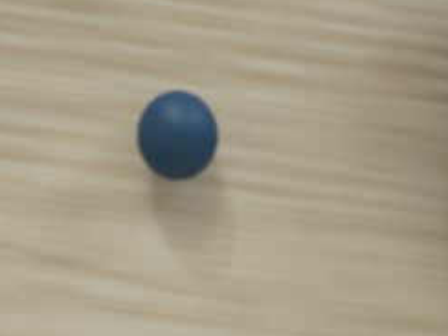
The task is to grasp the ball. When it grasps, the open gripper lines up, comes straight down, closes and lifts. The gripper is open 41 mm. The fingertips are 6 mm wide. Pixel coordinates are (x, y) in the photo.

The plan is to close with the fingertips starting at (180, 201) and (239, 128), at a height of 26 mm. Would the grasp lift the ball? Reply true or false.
false
